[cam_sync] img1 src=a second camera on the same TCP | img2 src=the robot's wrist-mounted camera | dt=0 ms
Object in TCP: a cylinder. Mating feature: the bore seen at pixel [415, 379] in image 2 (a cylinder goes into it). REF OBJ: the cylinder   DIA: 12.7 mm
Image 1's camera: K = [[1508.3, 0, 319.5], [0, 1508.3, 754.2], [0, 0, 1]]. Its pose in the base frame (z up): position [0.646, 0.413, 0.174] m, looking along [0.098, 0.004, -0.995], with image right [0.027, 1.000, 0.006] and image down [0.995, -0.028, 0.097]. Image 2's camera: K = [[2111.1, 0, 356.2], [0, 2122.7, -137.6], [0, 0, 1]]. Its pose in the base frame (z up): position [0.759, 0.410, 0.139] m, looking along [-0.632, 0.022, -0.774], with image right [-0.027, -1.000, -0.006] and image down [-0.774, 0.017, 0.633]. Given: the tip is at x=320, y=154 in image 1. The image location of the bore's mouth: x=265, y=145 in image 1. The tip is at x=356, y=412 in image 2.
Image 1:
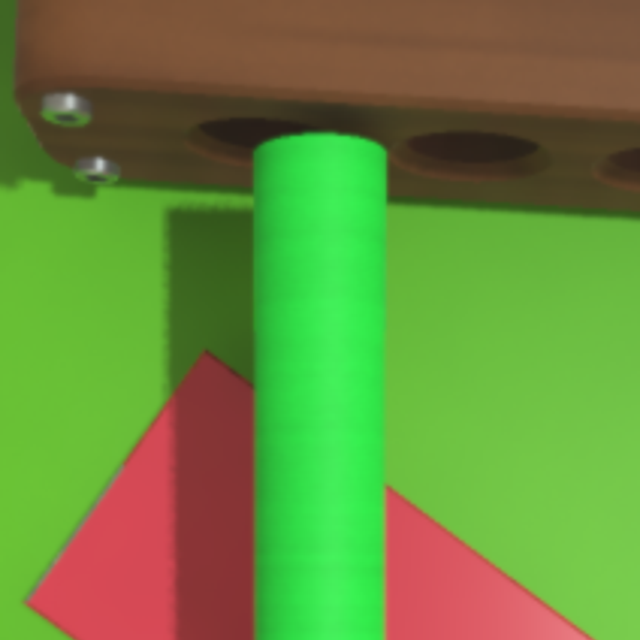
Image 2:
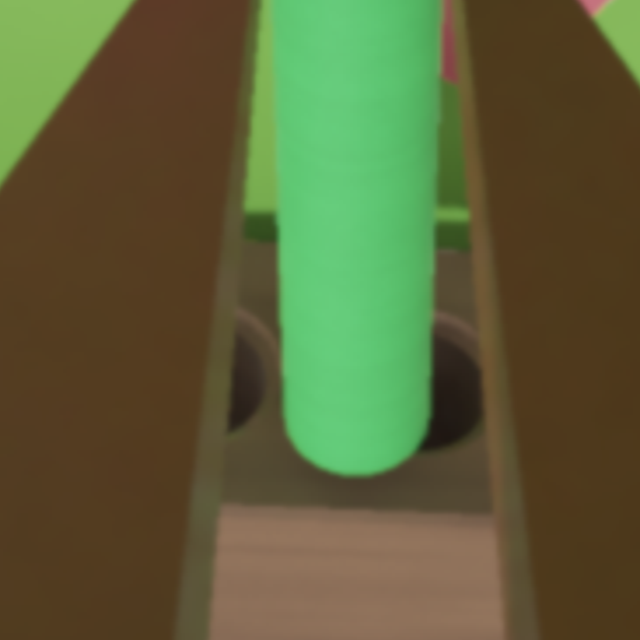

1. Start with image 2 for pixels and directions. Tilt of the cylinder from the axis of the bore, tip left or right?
Right
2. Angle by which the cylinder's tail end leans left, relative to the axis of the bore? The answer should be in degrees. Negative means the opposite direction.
3.4
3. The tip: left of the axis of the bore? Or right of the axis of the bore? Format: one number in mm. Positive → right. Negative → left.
-4.9
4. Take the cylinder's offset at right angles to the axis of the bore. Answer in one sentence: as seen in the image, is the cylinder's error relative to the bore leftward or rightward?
Its error is leftward.
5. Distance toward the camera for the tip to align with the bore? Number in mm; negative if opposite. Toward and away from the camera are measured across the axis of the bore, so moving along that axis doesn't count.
-5.9
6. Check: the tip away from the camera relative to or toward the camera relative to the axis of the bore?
Toward
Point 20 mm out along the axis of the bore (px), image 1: x=254, y=351
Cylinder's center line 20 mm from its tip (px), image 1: x=320, y=369
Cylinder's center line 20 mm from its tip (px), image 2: x=356, y=263
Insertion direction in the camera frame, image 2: [-0.06, 0.77, 0.63]
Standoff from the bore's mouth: 2.2 mm
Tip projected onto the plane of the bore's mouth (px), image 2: x=355, y=427
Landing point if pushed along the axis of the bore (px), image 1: x=321, y=131
